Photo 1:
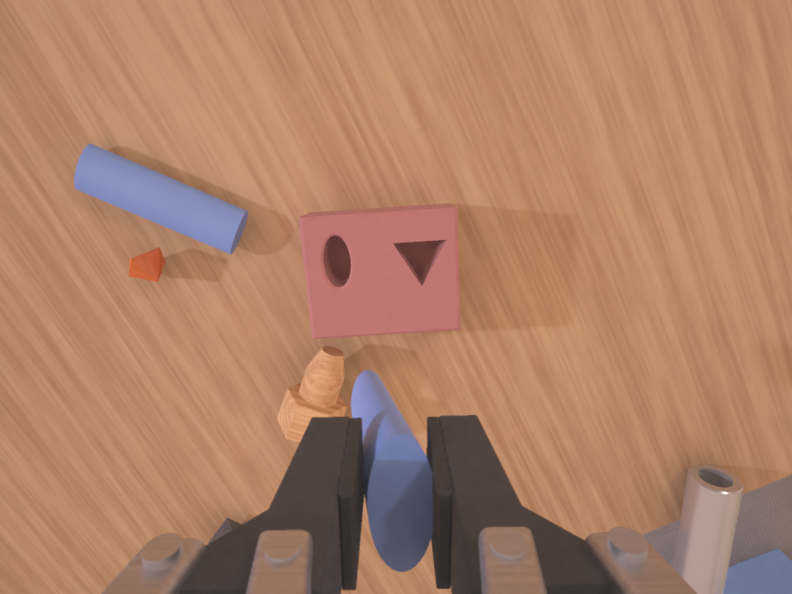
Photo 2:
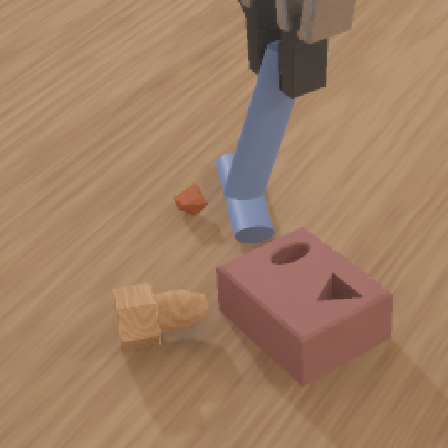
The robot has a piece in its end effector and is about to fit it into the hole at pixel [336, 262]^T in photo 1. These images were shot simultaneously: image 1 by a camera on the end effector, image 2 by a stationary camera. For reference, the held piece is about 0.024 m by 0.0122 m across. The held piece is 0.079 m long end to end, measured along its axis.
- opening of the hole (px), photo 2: (290, 252)
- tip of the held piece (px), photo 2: (244, 191)
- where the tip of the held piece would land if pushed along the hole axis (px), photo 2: (248, 296)
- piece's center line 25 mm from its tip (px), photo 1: (375, 423)
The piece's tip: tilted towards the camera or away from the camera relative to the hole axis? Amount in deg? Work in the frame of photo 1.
17 degrees away
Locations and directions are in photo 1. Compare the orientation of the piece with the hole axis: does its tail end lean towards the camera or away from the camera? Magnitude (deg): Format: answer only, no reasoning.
17 degrees towards
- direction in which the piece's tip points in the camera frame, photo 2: [-0.23, 0.86, 0.46]
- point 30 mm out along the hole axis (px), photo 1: (328, 276)
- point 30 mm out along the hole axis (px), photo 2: (289, 207)
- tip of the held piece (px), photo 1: (368, 404)
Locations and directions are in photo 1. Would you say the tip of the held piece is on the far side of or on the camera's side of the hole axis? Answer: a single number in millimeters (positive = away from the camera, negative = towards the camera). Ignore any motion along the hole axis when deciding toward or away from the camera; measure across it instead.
31
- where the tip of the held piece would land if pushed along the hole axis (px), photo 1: (375, 339)
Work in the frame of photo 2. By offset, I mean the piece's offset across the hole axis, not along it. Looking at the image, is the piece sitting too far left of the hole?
Yes
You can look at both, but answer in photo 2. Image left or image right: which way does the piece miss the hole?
Image left
